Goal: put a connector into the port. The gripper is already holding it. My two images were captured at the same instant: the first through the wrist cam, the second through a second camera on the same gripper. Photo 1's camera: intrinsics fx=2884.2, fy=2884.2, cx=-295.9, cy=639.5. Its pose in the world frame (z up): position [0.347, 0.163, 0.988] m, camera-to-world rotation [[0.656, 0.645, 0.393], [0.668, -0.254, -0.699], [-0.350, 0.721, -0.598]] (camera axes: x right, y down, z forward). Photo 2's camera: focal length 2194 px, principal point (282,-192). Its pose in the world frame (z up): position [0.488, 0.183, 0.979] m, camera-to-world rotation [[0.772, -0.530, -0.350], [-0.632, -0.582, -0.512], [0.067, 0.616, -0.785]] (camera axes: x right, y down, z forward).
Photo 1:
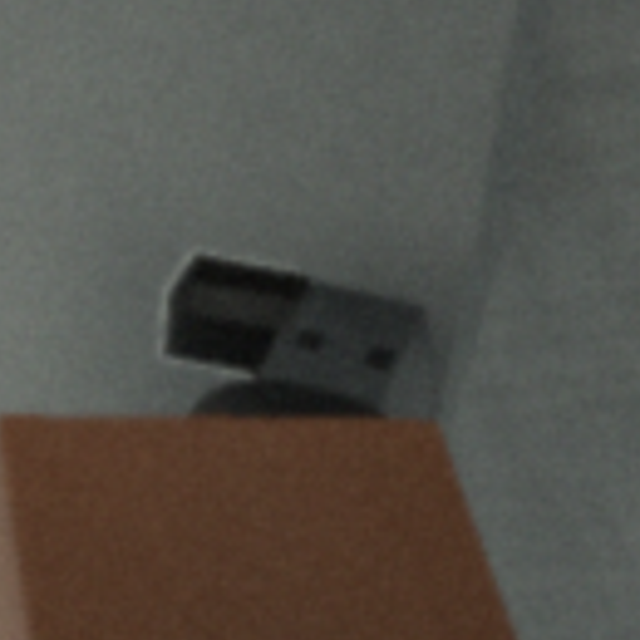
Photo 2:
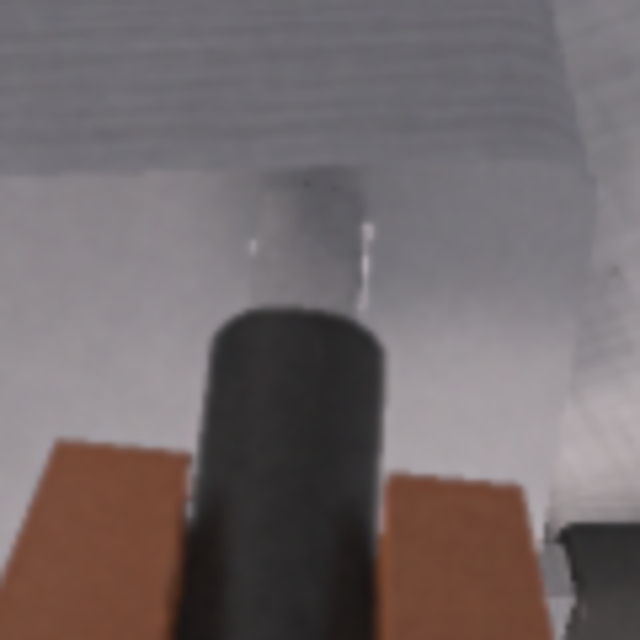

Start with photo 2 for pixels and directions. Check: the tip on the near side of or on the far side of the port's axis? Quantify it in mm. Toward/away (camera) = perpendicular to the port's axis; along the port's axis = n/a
6.2 mm to the near side
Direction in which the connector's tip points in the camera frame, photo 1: [0.40, -0.61, 0.69]
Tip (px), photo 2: (310,219)
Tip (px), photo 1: (359,348)
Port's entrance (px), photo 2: (310,267)
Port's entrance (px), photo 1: (245,318)
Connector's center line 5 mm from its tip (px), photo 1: (336,400)
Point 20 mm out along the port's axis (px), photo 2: (333,502)
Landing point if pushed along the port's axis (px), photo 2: (309,211)

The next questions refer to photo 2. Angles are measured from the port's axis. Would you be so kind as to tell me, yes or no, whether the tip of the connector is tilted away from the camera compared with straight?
No
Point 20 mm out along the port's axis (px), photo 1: (149,583)

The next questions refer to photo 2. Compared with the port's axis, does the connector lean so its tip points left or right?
Right

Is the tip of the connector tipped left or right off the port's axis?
Right
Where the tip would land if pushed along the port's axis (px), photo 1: (362,338)
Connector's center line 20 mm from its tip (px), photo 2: (288,463)
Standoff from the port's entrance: 0.8 mm

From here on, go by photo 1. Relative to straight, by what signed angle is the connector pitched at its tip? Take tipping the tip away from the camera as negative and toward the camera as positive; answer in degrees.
-8°

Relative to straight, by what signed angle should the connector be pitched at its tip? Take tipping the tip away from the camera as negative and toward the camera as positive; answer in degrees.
+8°

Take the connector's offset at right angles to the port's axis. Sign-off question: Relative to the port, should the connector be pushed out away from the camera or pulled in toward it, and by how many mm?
Out away from the camera, 1.1 mm

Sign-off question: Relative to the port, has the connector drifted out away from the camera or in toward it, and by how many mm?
In toward the camera, 1.1 mm
